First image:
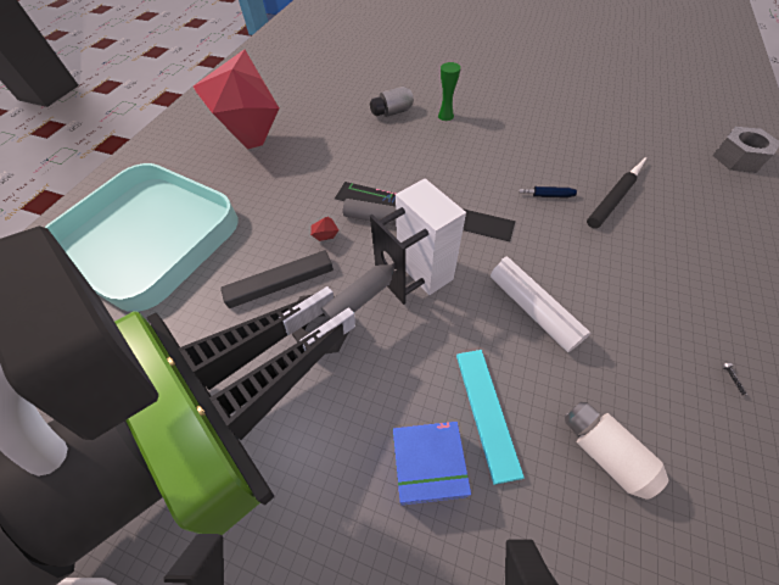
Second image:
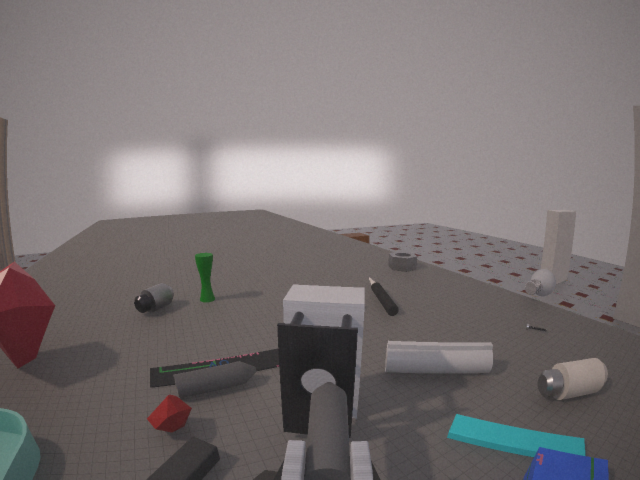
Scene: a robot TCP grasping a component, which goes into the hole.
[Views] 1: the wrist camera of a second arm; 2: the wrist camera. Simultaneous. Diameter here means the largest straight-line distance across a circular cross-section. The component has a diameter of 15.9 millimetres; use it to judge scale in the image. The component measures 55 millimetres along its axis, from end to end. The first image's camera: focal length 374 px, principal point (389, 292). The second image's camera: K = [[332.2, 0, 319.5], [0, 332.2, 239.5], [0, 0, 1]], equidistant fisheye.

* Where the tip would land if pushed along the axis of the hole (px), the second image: (329, 384)
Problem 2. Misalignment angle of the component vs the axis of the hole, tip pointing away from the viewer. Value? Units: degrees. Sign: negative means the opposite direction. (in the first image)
0
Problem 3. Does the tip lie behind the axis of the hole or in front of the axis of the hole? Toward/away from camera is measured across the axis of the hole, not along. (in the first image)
In front
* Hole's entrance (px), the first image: (388, 261)
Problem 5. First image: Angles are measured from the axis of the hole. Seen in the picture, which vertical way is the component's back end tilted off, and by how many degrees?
Down, 6°
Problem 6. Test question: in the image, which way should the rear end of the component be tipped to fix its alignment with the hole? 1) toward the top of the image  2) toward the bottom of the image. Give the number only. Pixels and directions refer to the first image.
1
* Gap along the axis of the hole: 0.4 mm
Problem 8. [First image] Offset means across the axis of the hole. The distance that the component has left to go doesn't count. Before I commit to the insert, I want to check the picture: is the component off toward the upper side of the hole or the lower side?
It's off toward the lower side in the picture.
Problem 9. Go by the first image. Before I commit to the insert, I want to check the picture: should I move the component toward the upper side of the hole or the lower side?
Move it toward the upper side in the picture.
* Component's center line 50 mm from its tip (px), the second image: (327, 470)
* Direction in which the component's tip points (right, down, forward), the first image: [0.74, -0.61, 0.29]
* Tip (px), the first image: (392, 266)
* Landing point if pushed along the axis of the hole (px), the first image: (392, 266)
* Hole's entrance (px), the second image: (318, 383)
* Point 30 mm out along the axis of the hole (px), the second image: (307, 426)
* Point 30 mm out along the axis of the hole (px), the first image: (351, 284)
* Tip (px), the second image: (329, 385)
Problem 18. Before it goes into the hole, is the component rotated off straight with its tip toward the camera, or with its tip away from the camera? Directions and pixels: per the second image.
It's rotated with its tip toward the camera.
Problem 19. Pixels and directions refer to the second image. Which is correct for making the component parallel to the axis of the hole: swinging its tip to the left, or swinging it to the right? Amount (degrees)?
Right, 6°
